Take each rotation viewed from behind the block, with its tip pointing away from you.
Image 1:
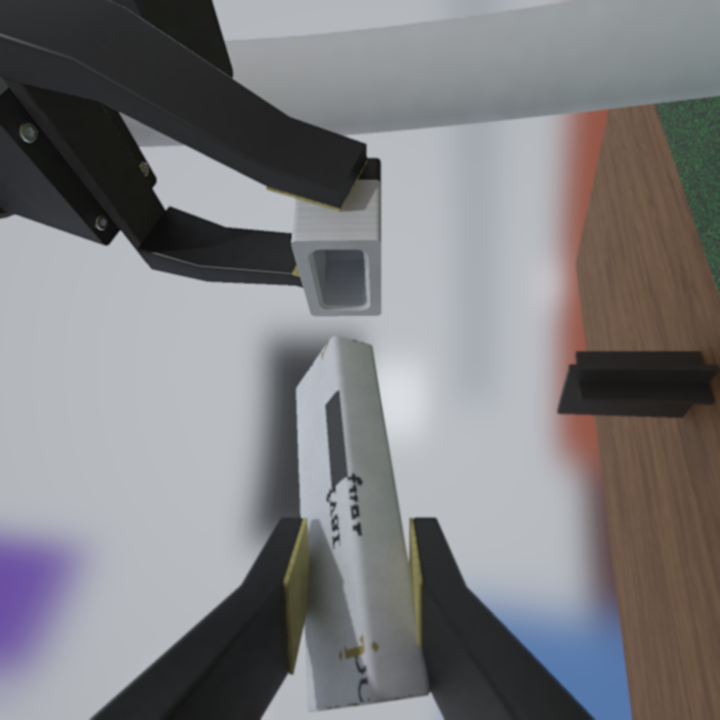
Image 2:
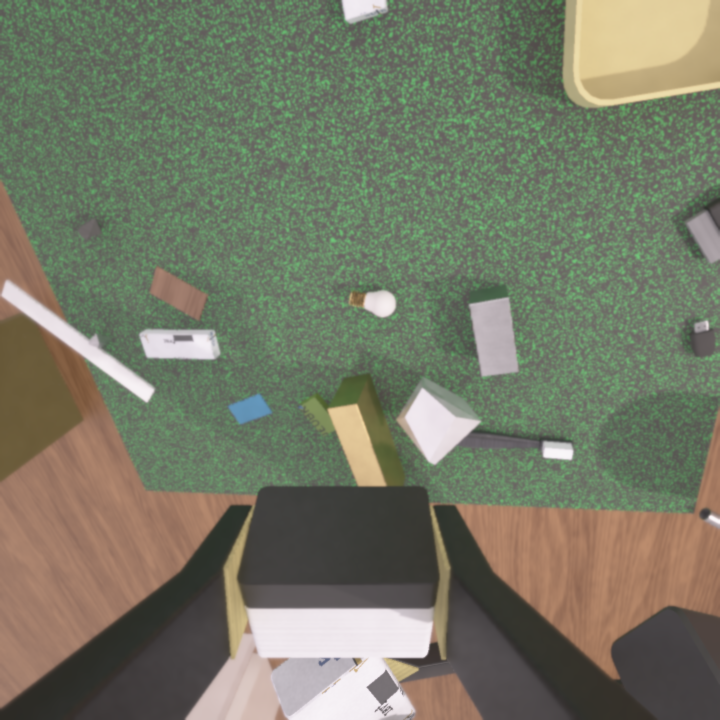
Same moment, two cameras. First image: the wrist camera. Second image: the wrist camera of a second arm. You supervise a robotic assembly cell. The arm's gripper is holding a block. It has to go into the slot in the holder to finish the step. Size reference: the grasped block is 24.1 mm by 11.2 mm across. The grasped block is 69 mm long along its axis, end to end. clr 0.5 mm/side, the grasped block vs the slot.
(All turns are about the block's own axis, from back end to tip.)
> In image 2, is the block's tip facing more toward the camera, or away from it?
toward
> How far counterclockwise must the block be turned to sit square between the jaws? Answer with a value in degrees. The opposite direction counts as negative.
+30
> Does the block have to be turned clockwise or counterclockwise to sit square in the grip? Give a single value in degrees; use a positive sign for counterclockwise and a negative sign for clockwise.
+30
